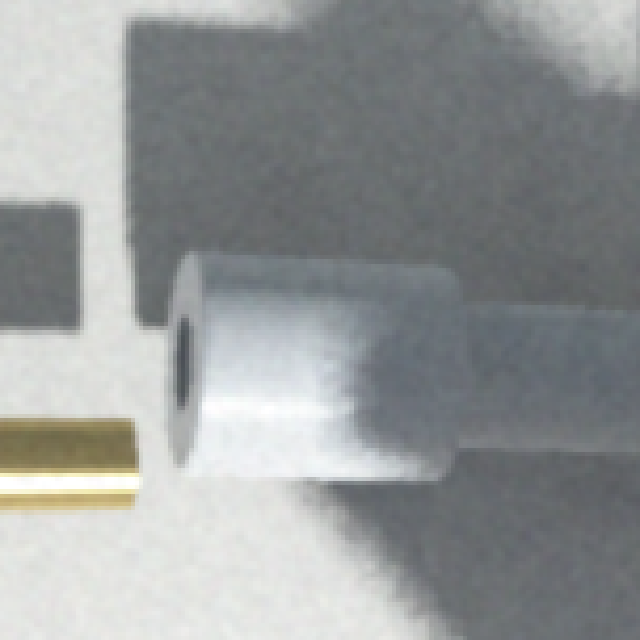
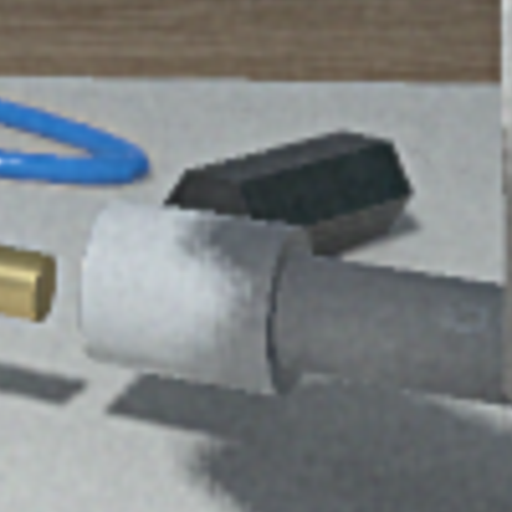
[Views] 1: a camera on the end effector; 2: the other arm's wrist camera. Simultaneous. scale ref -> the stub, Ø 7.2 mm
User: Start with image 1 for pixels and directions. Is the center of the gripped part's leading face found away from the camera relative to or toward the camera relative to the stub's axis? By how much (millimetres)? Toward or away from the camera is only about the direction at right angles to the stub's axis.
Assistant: 0.4 mm away
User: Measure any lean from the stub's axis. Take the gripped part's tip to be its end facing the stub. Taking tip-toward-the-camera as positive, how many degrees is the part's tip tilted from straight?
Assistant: -2 degrees
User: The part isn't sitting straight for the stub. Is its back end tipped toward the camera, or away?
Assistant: Toward
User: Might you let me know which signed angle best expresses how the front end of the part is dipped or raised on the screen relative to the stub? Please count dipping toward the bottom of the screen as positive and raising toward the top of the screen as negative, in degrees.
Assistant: -2°
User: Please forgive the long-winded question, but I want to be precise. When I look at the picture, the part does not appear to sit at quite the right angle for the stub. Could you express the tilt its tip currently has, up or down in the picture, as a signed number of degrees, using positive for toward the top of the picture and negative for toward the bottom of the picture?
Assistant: +2°
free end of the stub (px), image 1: (129, 463)
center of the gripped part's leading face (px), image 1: (183, 363)
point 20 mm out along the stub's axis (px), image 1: (379, 461)
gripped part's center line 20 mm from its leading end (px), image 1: (431, 373)
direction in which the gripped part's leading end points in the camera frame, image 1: [-0.94, -0.03, -0.34]
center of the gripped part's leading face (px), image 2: (106, 281)
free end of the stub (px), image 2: (45, 288)
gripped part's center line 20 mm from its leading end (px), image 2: (285, 309)
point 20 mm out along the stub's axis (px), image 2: (227, 324)
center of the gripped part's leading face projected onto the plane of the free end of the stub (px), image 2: (69, 273)
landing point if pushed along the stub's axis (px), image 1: (128, 362)
